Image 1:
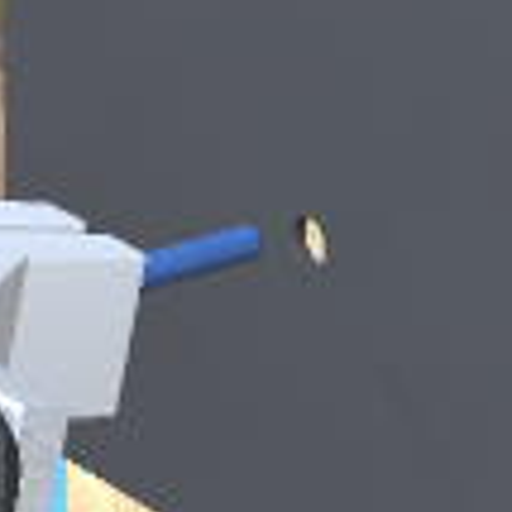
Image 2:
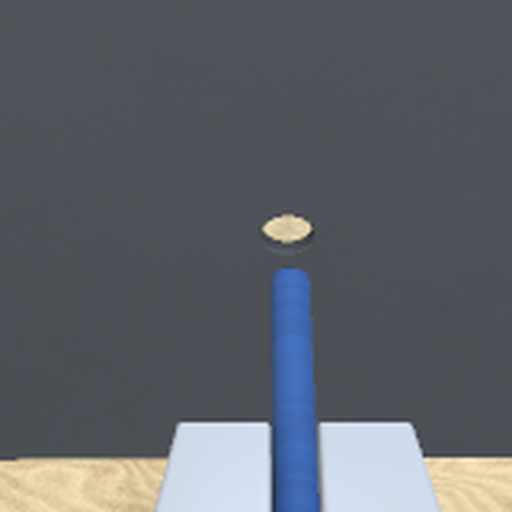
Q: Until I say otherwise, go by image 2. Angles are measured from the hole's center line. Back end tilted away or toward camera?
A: away
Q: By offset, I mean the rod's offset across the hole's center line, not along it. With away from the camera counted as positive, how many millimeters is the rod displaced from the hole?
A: -1.5 mm
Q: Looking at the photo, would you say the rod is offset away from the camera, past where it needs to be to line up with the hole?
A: No
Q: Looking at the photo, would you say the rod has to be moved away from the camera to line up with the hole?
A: Yes
